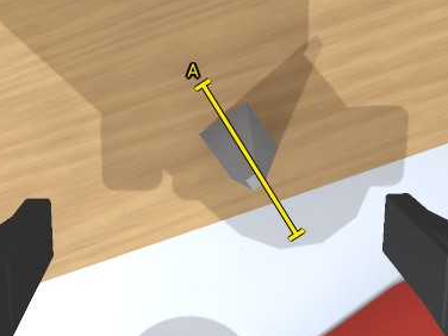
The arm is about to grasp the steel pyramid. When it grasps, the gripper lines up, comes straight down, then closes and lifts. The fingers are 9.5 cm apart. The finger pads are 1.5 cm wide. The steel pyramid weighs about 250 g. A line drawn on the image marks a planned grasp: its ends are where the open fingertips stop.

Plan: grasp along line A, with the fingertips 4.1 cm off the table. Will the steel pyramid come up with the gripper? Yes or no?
Yes
